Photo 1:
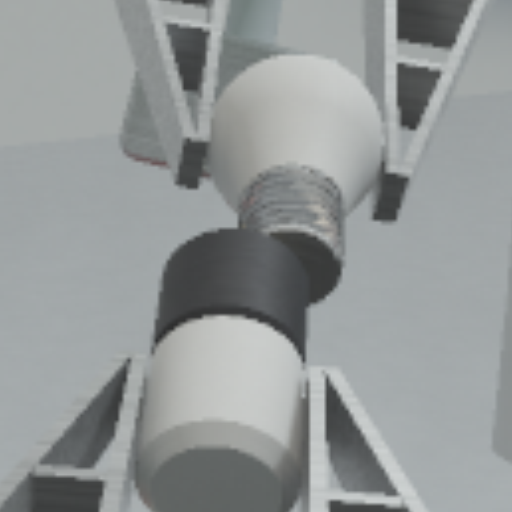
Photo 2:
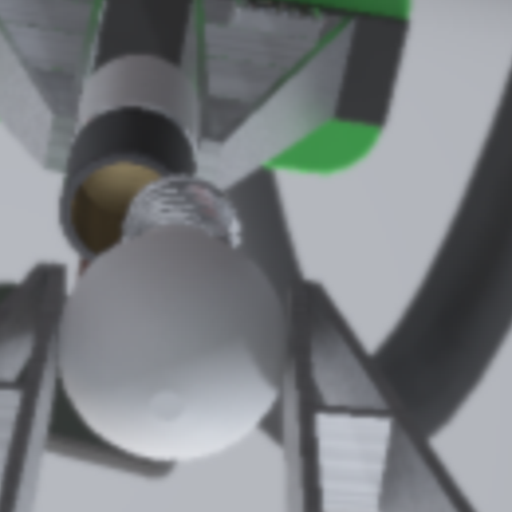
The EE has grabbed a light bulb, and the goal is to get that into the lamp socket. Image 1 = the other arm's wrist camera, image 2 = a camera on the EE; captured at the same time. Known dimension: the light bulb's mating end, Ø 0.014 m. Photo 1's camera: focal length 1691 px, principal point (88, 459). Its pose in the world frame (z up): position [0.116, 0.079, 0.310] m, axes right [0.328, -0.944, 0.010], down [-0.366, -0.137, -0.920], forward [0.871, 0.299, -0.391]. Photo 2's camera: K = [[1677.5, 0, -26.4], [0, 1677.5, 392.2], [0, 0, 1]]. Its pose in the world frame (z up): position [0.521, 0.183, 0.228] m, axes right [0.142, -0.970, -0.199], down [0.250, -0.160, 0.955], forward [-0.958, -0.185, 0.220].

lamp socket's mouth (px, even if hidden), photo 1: (234, 286)
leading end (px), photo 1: (288, 270)
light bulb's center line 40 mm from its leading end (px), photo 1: (296, 105)
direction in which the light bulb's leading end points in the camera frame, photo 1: [-0.11, 0.68, -0.72]
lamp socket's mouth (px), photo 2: (125, 214)
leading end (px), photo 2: (181, 224)
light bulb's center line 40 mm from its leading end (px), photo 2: (168, 396)
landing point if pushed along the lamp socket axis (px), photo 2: (183, 184)
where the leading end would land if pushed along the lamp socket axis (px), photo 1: (285, 326)

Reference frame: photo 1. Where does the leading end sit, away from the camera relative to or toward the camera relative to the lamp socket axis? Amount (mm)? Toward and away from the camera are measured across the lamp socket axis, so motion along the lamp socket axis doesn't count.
away, 6 mm

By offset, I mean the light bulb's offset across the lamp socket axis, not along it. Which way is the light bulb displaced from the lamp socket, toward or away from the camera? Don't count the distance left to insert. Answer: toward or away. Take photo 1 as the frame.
away

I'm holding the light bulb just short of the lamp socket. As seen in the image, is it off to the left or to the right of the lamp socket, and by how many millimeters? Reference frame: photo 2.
To the right, 7 mm

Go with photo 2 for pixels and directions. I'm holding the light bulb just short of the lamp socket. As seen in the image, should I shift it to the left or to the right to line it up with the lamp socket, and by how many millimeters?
To the left, 7 mm
